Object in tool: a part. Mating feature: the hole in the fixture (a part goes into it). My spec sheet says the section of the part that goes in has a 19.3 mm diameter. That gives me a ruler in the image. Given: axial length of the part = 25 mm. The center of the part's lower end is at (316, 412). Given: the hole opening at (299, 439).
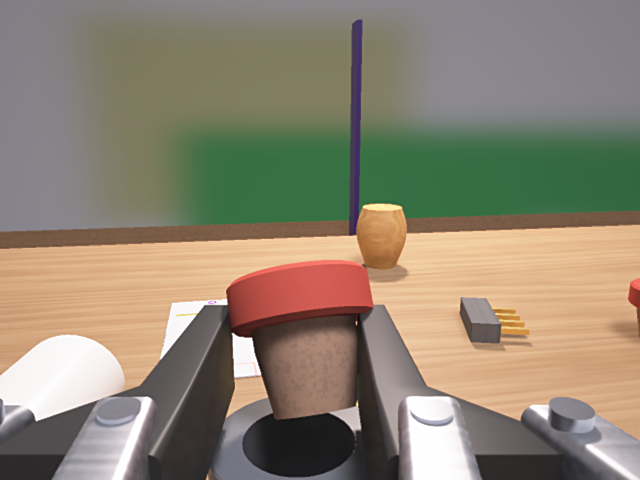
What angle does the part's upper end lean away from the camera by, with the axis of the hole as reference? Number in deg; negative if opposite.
29

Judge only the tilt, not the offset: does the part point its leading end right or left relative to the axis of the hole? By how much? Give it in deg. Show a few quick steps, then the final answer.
Leading end at (316, 412)
20 mm back along its center line: (300, 301)
If it were straight, that would be at (315, 306)
The difference has a component of 15.5 px left
At about 5.58 px/mm, that's 15.5 / 5.58 = 2.8 mm
Its upper end leans asin(2.8 / 20) = 8° that way, so its leading end points right
So: right, 8°
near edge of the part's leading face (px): (313, 415)
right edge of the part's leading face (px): (356, 405)
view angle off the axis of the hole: 55°
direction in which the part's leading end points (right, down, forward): [0.15, 0.95, -0.27]
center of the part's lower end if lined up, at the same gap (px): (298, 413)
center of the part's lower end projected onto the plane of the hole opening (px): (316, 437)
